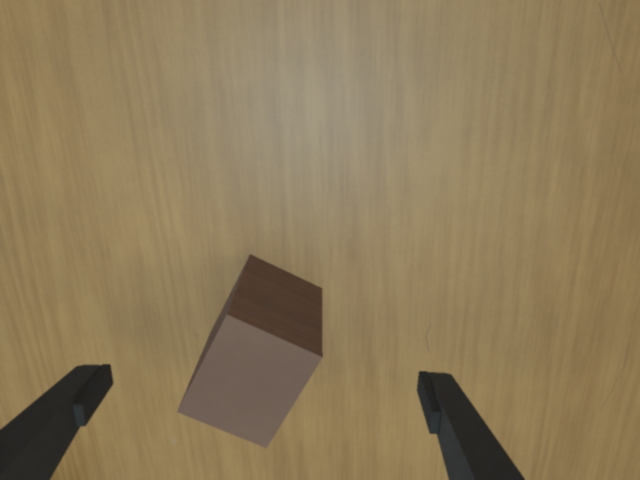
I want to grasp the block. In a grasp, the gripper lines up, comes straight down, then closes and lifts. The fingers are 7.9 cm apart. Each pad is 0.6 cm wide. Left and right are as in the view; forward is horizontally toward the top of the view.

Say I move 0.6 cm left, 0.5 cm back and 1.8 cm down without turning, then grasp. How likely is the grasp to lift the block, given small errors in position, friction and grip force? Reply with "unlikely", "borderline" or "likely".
likely
